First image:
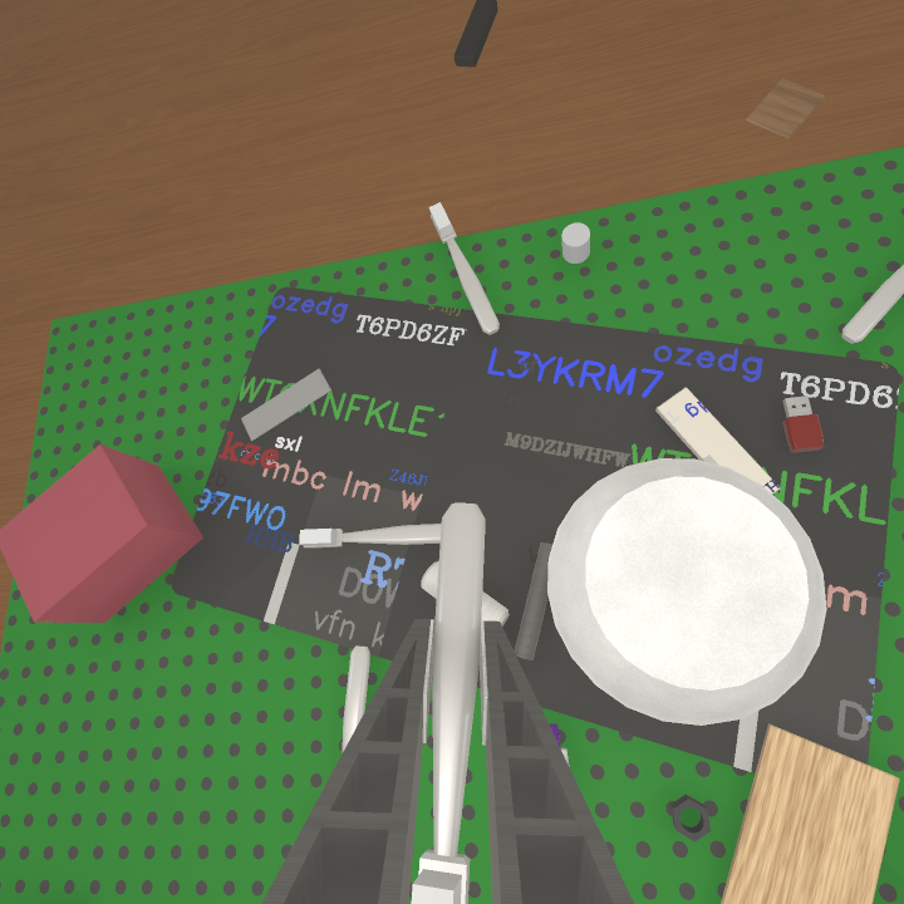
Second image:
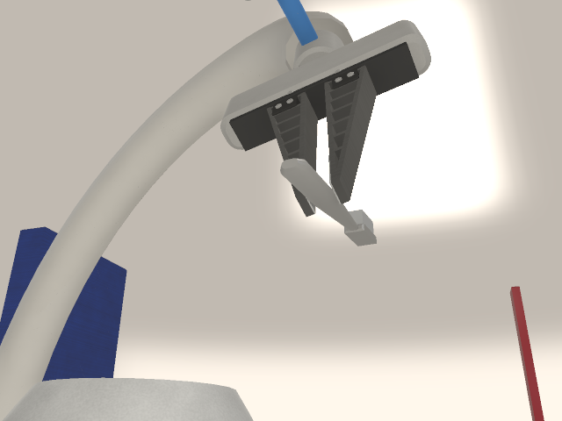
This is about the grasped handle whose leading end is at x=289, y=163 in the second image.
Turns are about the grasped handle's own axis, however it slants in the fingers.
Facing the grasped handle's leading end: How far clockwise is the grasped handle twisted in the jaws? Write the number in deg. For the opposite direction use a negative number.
12
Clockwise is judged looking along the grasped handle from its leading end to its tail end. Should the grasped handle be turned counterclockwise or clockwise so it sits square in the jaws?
counterclockwise
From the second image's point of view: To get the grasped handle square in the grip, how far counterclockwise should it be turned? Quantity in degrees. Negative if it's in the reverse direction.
12
